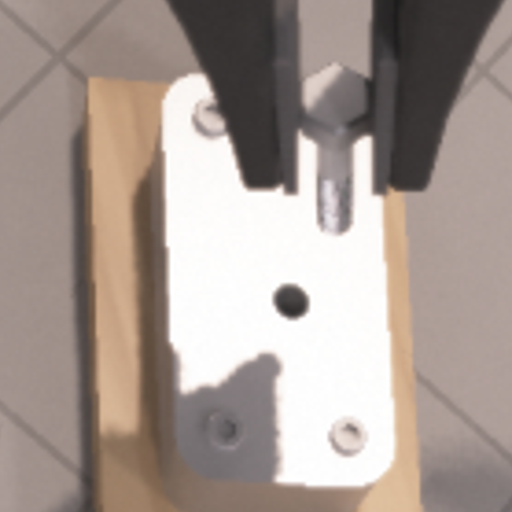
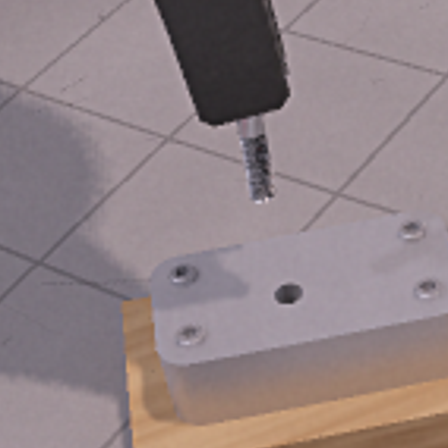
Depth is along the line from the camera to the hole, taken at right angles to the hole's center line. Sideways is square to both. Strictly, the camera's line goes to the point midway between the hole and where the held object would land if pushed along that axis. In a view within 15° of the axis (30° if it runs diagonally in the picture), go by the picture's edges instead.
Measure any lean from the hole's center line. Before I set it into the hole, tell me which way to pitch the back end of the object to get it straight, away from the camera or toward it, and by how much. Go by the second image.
Toward the camera by 13°

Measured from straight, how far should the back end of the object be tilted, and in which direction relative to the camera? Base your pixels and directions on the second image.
13°, toward the camera

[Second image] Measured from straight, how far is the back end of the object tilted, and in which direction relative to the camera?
13°, away from the camera

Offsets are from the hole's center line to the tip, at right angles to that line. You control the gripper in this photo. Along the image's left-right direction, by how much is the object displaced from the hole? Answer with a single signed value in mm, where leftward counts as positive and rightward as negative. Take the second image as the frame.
+0.7 mm
